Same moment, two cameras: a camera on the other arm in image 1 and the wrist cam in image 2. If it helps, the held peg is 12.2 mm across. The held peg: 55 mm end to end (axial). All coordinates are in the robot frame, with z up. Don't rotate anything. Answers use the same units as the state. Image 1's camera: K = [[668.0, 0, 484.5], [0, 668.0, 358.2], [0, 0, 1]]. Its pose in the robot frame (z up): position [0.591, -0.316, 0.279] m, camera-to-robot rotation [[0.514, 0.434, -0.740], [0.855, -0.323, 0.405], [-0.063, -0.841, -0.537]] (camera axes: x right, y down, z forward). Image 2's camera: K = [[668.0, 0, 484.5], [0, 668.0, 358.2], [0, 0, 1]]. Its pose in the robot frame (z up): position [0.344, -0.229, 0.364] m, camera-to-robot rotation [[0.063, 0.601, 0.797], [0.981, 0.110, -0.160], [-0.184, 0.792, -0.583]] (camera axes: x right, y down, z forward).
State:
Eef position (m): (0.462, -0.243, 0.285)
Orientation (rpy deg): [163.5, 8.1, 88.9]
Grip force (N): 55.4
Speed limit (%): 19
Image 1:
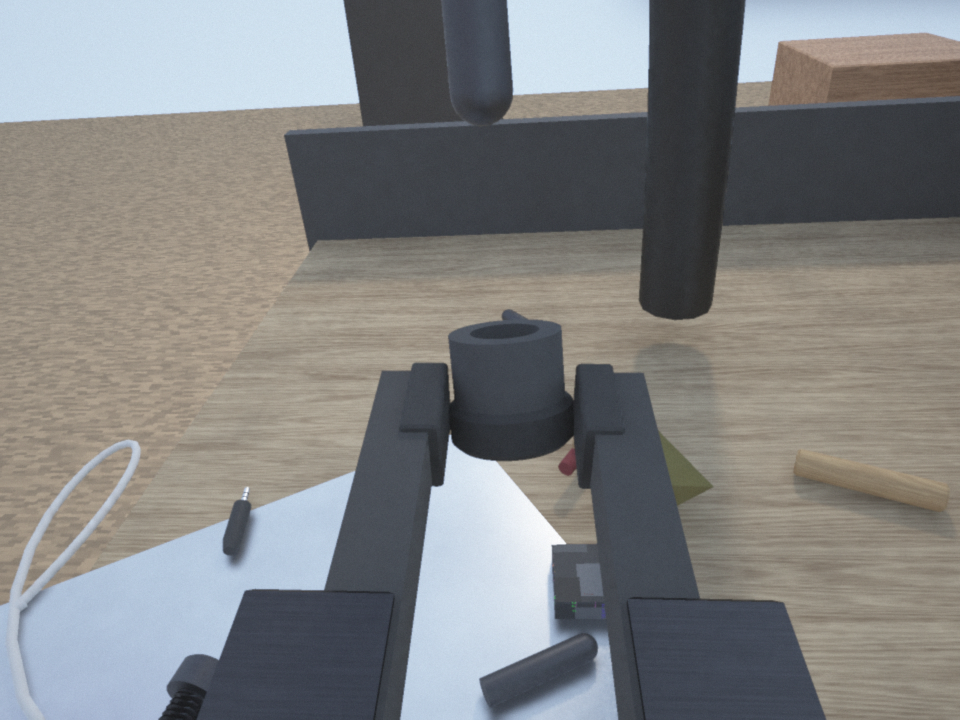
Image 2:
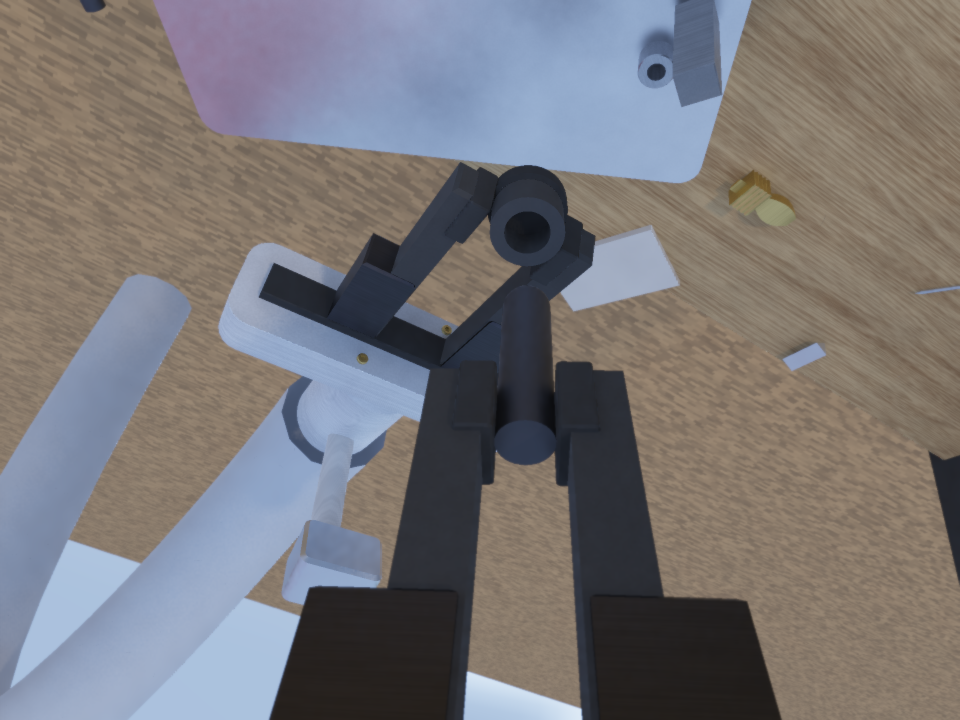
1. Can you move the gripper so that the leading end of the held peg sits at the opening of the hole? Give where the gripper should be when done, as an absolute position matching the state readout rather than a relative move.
(0.475, -0.249, 0.247)
